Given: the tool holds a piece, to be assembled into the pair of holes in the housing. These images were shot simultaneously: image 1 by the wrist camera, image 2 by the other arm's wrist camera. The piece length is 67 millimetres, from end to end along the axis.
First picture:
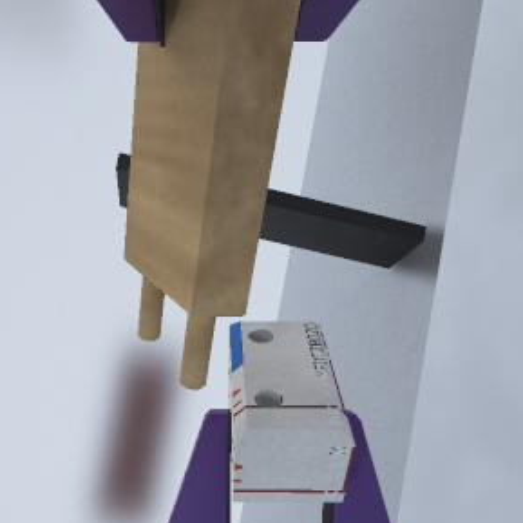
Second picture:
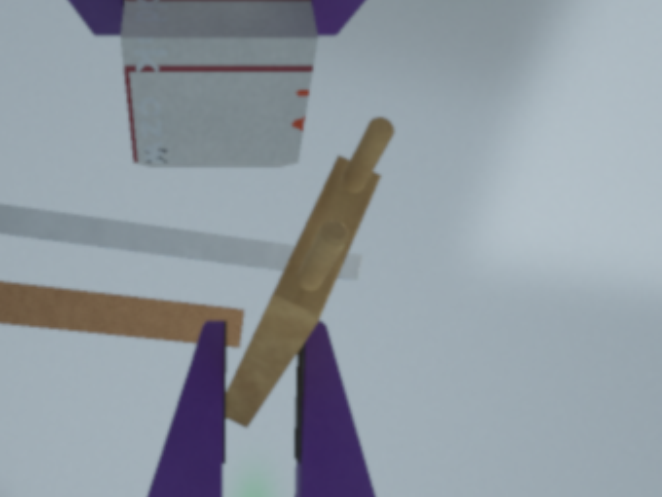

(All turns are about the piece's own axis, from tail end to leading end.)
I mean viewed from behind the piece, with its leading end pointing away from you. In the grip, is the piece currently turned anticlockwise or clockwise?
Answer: anticlockwise

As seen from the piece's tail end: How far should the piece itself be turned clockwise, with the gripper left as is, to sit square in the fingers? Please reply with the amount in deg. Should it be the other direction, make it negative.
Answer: 24.2

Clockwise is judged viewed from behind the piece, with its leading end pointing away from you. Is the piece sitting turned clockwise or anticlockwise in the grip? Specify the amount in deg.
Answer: 24.2° anticlockwise

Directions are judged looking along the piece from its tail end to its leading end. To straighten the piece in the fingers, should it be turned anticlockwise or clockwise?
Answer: clockwise

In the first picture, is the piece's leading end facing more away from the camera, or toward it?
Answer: away
